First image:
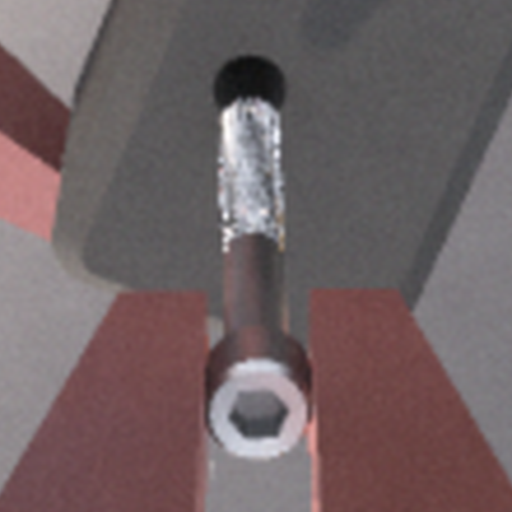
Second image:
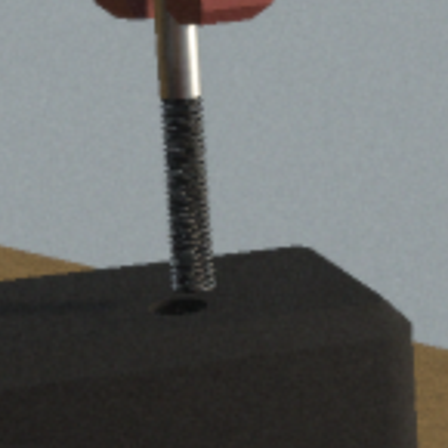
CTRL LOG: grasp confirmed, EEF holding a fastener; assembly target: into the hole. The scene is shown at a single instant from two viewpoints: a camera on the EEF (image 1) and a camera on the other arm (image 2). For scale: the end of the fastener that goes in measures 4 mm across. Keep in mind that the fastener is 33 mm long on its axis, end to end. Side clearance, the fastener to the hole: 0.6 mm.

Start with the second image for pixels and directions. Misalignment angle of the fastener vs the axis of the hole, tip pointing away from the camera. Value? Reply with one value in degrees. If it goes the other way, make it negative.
-1

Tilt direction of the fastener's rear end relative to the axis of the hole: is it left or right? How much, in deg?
left, 1°

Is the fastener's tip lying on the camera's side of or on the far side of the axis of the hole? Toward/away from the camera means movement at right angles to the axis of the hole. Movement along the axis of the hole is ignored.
far side
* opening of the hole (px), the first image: (250, 89)
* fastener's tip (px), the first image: (249, 122)
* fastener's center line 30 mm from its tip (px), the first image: (257, 383)
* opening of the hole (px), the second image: (177, 306)
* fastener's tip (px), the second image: (193, 287)
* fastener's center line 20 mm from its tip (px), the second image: (179, 64)
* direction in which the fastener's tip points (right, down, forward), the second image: [0.07, 1.00, 0.02]
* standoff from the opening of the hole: 1.3 mm
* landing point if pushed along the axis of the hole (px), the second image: (194, 302)
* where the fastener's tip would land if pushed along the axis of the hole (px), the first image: (249, 113)

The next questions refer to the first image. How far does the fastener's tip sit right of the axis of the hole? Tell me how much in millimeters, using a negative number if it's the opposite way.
0.0

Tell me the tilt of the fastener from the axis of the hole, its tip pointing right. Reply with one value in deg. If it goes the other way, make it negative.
-1

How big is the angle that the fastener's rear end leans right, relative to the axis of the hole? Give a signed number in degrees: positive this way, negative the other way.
1
